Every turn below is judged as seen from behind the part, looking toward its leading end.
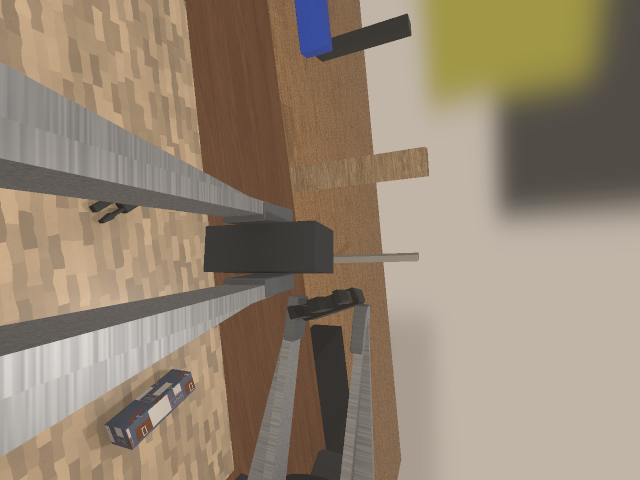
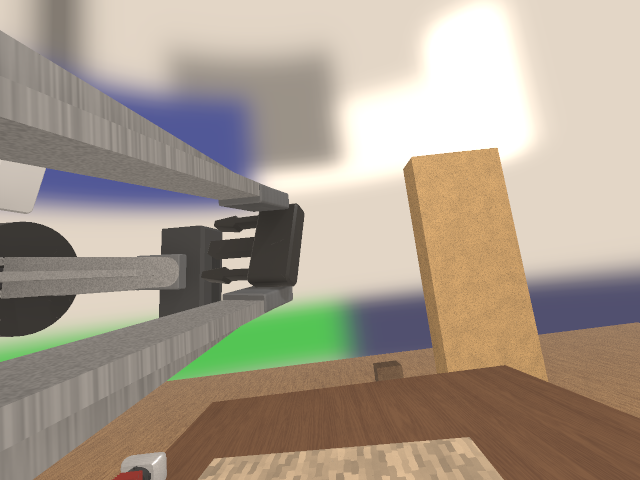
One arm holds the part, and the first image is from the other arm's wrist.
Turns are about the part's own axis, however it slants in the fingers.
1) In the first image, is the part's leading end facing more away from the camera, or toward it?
toward

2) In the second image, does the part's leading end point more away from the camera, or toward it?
away

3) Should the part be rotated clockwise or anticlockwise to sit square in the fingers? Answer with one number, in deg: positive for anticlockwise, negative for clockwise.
25

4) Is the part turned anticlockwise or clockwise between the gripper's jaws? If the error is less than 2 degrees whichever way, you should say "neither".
clockwise
